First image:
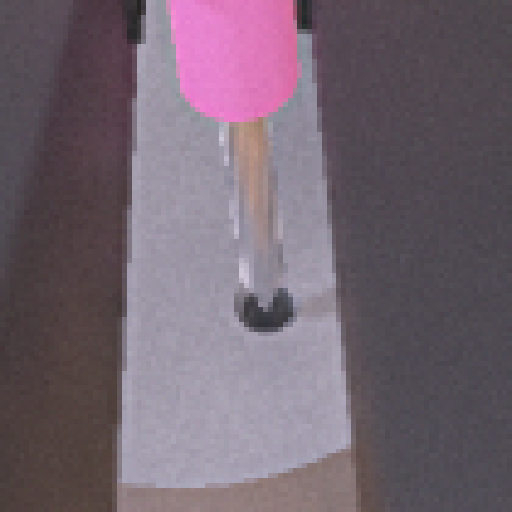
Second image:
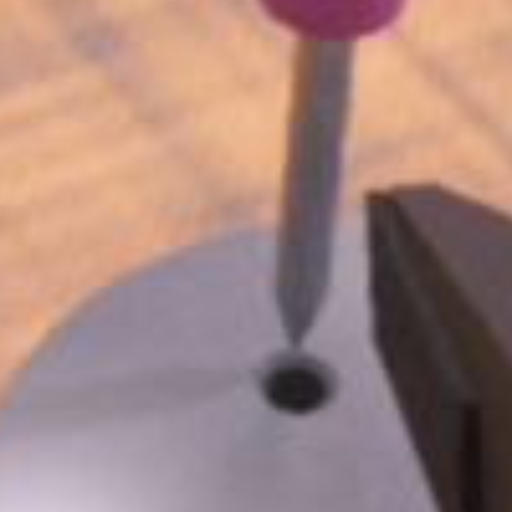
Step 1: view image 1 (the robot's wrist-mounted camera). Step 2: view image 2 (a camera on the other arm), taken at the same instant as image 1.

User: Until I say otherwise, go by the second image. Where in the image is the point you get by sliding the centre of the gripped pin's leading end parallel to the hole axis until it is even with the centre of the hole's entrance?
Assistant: (292, 365)

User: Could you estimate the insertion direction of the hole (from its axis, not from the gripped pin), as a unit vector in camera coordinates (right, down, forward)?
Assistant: [0.00, 0.75, 0.66]

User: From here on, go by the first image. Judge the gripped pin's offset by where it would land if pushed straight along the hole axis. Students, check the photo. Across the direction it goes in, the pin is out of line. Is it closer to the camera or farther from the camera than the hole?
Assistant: Closer

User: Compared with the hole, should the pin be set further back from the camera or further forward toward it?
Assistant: Further back

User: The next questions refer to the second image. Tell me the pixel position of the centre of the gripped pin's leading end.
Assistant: (295, 346)

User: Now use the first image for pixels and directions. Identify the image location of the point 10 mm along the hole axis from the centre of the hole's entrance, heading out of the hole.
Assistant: (258, 246)

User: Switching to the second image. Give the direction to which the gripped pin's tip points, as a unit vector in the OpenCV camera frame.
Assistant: [0.02, 0.73, 0.69]

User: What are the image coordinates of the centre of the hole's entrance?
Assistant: (295, 382)

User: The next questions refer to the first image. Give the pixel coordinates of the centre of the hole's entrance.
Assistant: (267, 302)

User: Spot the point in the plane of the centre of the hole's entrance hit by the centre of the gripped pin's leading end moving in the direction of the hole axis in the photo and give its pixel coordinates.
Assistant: (268, 319)

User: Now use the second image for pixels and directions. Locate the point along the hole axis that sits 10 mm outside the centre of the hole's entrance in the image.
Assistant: (307, 286)

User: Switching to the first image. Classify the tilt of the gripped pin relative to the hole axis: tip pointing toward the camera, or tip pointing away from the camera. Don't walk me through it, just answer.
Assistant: toward

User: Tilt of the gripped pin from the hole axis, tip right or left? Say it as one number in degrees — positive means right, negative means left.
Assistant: -2

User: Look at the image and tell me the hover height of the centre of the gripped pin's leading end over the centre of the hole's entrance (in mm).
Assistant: 2.0

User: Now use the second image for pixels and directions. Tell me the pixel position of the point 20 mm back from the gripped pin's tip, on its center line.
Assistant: (314, 152)

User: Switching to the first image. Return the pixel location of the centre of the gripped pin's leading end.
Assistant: (266, 308)
